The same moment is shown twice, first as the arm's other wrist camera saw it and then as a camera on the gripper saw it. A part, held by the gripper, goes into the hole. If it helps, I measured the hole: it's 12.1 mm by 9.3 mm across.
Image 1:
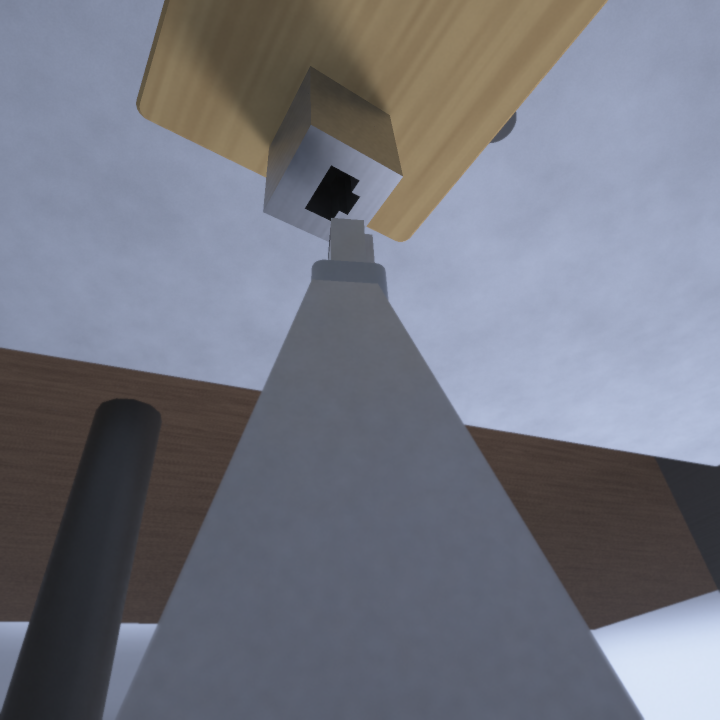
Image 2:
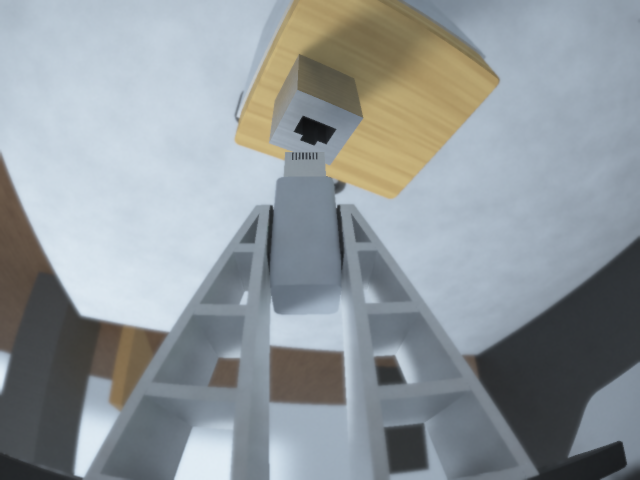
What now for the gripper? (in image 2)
Twist the part 26° clockwise, as seen from its rear end. Move the part 3.3 mm right and 2.6 mm closer to the camera. Then push it straight in.
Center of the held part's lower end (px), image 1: (345, 241)
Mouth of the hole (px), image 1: (331, 194)
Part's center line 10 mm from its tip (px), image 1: (345, 273)
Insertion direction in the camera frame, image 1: [-0.07, -0.78, 0.63]
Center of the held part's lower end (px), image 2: (304, 160)
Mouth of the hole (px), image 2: (315, 130)
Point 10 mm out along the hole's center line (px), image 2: (315, 149)
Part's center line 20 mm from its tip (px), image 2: (305, 207)
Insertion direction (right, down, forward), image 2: [-0.03, -0.79, 0.61]
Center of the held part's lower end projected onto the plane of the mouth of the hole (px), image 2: (304, 137)
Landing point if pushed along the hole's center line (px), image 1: (342, 208)
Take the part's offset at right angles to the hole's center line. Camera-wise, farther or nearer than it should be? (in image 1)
Farther
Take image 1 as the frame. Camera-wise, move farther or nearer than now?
Nearer
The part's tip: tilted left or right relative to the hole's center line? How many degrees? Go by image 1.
2° right
